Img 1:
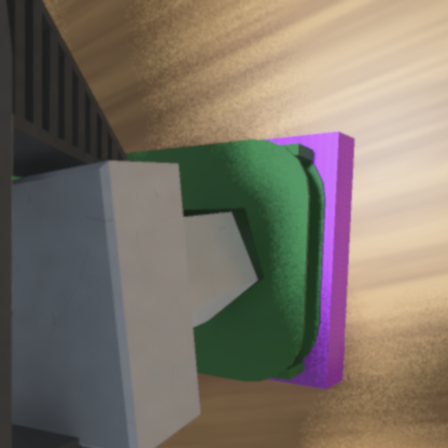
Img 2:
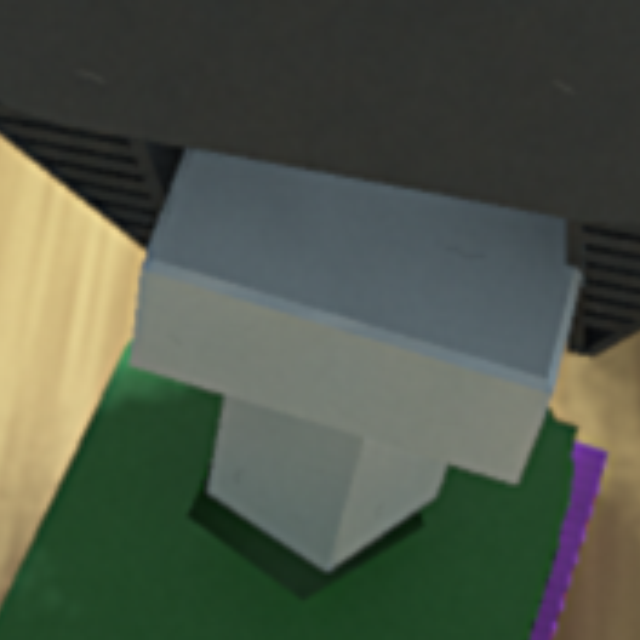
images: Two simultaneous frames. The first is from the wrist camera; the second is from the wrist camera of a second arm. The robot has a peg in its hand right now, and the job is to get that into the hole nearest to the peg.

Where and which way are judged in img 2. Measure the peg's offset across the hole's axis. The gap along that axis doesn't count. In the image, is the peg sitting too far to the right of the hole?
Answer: Yes
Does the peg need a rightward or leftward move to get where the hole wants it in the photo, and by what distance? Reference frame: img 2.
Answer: Leftward, 2 mm
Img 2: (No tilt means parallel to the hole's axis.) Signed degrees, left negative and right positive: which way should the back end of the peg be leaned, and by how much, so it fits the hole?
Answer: -5.2°
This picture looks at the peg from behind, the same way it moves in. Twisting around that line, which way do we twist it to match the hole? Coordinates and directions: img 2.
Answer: Clockwise.
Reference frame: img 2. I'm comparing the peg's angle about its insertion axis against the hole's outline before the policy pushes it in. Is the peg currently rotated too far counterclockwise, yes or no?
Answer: Yes.
